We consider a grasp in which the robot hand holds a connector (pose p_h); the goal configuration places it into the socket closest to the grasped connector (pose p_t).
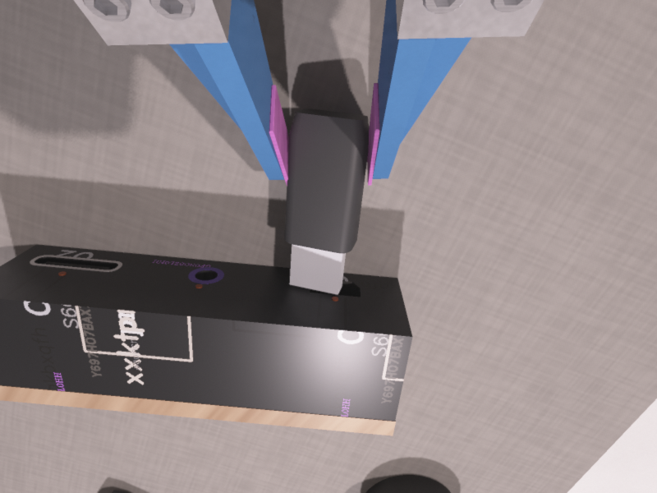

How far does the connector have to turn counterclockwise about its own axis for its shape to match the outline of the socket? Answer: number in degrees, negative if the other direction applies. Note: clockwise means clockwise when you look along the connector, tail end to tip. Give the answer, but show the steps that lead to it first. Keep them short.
Across its tip, its midline runs from (294, 278) to (341, 288)
Matched to the socket, that would run from (293, 281) to (341, 285)
So it's rolled about 13° clockwise
So: 13

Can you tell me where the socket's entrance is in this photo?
(335, 287)

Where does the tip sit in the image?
(317, 283)

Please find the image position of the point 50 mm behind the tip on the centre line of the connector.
(331, 122)

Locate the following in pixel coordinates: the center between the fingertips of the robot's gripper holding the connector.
(329, 166)

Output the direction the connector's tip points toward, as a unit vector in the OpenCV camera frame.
[-0.09, 0.91, 0.41]

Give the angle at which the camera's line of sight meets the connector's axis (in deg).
61 degrees

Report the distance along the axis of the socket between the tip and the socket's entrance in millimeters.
0.8 mm

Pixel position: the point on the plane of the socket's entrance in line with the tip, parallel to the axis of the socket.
(317, 285)
